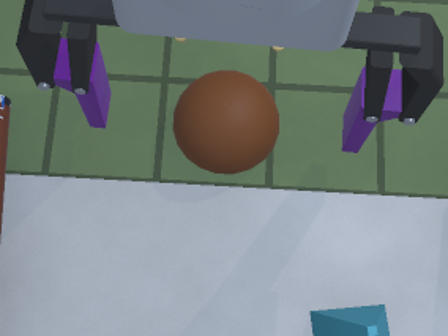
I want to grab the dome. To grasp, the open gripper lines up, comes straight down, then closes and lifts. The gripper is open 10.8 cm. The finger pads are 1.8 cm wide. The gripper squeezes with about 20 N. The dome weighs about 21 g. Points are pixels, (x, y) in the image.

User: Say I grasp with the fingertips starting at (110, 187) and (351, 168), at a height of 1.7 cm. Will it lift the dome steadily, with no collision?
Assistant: No.
